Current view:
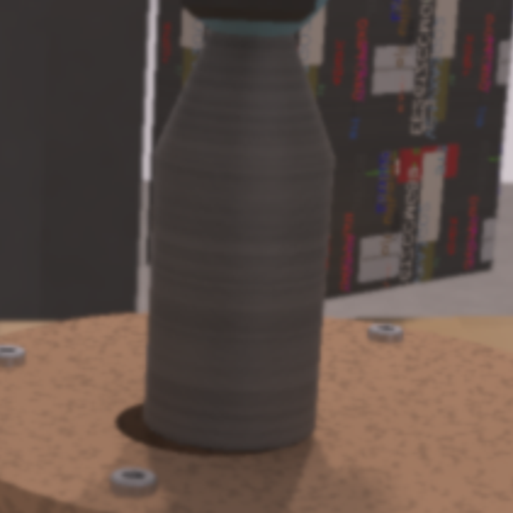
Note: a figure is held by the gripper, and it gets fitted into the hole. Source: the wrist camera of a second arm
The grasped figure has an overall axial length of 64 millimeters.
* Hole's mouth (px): [207, 425]
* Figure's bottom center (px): [229, 424]
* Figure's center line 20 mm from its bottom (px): [238, 261]
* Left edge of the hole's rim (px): [115, 419]
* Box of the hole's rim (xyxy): [115, 397, 300, 456]
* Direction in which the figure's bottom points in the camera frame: [-0.04, 0.97, 0.25]
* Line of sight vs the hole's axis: 72°
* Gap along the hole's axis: 1 mm
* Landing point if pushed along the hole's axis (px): [228, 432]
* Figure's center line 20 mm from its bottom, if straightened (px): [238, 261]
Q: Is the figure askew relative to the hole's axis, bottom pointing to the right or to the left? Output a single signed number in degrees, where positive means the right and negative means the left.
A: 0
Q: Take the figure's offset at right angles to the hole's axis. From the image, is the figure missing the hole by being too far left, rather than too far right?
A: No
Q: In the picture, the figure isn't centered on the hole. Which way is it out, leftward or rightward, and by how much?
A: Rightward, 3 mm
